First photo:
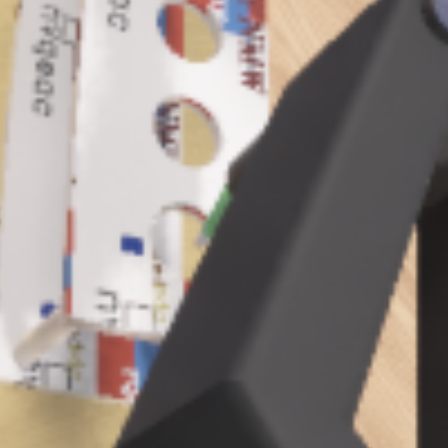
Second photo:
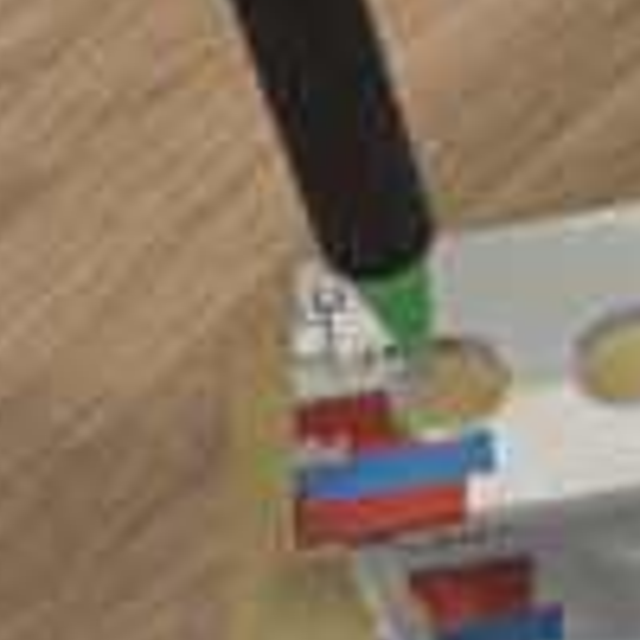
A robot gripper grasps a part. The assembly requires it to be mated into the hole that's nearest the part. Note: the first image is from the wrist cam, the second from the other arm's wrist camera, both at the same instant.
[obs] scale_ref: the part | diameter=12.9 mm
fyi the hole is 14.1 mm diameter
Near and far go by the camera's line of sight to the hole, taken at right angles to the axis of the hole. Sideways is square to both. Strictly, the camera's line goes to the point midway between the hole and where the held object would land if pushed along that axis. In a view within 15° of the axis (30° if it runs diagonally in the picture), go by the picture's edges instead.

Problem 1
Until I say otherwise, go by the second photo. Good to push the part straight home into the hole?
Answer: No. Shift the part 1.4 mm right. Then guide it straight in.
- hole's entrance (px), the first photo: (189, 242)
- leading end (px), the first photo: (198, 244)
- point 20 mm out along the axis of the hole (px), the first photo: (245, 199)
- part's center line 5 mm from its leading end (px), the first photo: (210, 233)
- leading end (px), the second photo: (426, 374)
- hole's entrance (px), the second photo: (445, 387)
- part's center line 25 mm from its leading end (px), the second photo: (375, 227)
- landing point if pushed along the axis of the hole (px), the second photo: (432, 390)
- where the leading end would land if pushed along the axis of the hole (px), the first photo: (189, 250)
